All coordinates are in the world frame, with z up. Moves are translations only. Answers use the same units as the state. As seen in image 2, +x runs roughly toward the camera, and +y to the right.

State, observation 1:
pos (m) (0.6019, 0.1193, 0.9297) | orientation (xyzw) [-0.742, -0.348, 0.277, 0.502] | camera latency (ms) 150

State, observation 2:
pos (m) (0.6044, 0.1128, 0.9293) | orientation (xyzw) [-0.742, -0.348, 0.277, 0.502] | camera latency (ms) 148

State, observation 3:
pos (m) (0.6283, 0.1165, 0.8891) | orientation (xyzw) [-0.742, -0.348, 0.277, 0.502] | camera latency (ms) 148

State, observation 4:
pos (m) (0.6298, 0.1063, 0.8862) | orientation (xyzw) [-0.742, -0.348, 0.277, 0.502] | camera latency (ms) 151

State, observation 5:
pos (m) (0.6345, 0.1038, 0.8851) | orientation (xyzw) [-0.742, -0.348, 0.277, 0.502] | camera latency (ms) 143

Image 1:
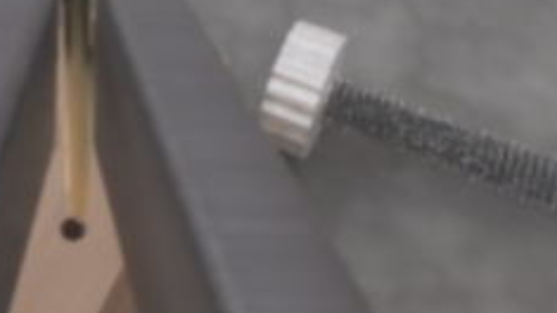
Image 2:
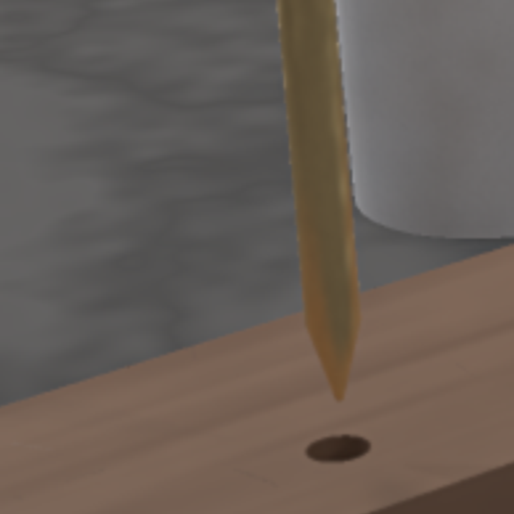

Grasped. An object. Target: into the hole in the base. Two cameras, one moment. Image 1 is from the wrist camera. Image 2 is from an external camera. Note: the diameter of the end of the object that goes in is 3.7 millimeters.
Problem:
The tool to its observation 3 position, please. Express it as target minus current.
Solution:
(-0.0062, 0.0127, 0.0040)
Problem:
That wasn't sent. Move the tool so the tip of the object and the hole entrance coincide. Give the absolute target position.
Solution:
(0.6330, 0.1035, 0.8810)
